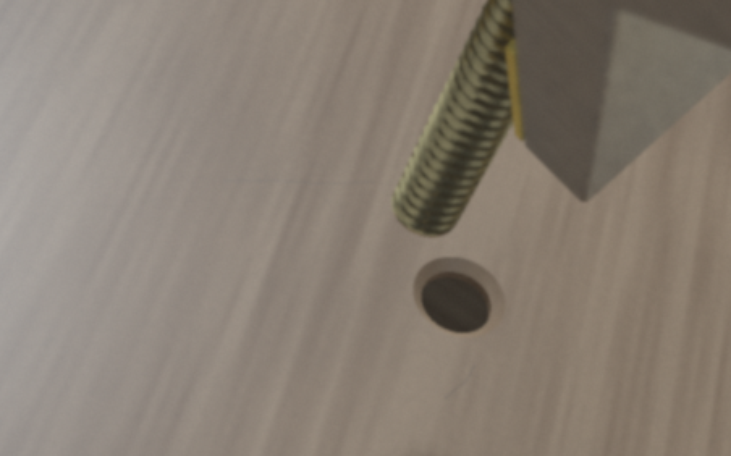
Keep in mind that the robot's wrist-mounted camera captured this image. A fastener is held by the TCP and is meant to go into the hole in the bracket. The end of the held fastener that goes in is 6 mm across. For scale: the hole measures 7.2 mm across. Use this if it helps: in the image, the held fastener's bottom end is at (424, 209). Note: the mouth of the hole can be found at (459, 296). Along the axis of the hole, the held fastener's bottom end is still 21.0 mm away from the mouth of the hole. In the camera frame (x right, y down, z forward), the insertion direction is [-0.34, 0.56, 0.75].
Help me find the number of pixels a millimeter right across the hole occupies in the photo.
10.3
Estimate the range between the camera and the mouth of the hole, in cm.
15.3 cm
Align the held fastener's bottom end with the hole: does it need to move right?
yes
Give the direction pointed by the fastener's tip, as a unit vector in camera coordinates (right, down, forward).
[-0.36, 0.54, 0.76]
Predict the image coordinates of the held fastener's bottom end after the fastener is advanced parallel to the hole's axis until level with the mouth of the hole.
(363, 342)
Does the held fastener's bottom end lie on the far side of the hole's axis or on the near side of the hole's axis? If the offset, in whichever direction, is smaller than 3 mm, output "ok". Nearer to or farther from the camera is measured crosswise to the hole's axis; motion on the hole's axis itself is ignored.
near side
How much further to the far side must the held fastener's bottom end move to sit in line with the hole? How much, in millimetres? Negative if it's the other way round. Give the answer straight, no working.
+9.8
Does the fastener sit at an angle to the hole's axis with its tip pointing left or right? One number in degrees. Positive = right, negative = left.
-2
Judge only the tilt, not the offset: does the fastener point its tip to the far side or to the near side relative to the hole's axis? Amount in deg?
1° to the far side
